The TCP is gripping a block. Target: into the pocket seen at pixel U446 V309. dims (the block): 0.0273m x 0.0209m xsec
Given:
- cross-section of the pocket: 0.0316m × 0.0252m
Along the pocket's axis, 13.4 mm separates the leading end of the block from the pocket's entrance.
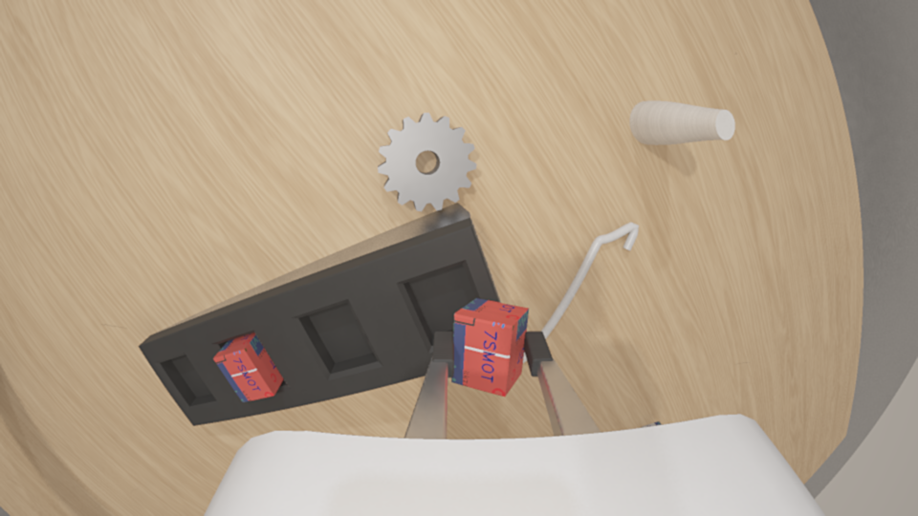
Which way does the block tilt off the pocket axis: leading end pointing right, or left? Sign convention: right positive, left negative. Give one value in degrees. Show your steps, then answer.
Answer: Leading end at [500, 335]
20 mm back along its center line: [479, 356]
If it were straight, that would be at [506, 366]
The difference has a component of 25.4 px left
At about 2.93 px/mm, that's 25.4 / 2.93 = 8.7 mm
Its back end leans asin(8.7 / 20) = 26° that way, so its leading end points right
=> 26

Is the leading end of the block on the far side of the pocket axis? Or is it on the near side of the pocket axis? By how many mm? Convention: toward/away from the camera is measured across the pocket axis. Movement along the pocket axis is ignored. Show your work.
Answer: Leading end at [500, 335], pocket at [446, 309]
Gap along the axis ≈ 13.4 mm
Pushed straight in, it lands at [496, 318]
Its miss has a component of 14.0 px to the far side
Scale that way ≈ 2.14 px/mm
Offset = 14.0 / 2.14 = 6.5 mm
=> 6.5 mm to the far side

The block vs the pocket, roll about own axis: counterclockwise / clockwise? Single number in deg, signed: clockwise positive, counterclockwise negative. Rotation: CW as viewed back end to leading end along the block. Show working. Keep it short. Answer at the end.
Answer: Across its leading end, its midline runs from [476, 330] to [524, 340]
Matched to the pocket, that would run from [477, 338] to [523, 332]
So it's rolled about 20° clockwise
=> 20

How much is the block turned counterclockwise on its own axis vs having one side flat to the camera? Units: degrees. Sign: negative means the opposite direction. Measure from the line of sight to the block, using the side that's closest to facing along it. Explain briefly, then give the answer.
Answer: Across its leading end, its midline runs from [476, 330] to [524, 340]
Square to the camera, that would run from [481, 318] to [518, 353]
So it's rolled about 35° counterclockwise
=> 35

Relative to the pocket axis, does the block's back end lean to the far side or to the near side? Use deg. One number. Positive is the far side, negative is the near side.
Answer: -11

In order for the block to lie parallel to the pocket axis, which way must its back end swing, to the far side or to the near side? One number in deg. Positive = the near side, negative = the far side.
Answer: -11
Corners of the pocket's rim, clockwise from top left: [402, 285], [462, 265], [487, 331], [431, 348]
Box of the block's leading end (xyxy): [474, 299, 527, 370]
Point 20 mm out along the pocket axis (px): [445, 335]
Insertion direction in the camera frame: [0.00, -0.34, 0.94]
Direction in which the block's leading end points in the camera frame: [0.45, -0.19, 0.87]
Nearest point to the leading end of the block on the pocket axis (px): [445, 326]
